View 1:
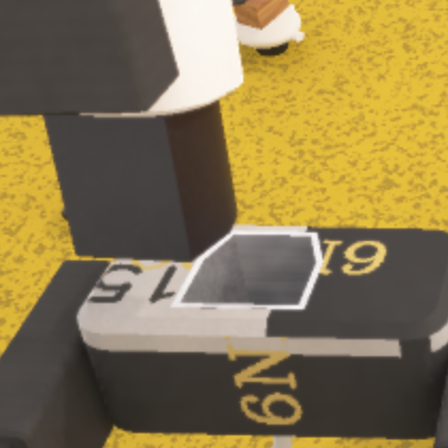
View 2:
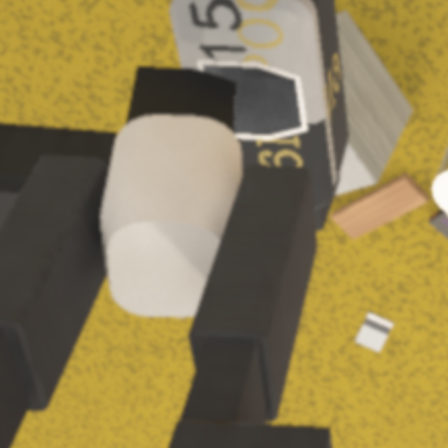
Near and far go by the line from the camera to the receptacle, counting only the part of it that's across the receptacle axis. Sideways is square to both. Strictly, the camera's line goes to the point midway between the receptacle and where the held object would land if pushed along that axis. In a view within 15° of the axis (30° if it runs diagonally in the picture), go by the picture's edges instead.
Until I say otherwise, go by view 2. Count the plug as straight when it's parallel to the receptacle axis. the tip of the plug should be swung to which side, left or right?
right
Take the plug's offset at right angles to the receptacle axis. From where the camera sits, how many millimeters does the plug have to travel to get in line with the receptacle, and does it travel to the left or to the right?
10 mm, to the right
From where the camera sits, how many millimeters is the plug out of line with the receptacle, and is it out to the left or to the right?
10 mm, to the left
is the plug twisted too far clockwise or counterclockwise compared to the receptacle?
clockwise
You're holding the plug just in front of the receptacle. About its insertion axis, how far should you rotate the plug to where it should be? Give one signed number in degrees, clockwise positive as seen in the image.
-9.0°
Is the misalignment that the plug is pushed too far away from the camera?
No
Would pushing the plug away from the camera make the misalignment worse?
No
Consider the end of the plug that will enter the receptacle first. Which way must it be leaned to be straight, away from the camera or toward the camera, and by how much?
Toward the camera, 7.2°
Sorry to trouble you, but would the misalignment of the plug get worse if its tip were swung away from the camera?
Yes
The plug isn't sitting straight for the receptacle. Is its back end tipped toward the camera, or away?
Toward
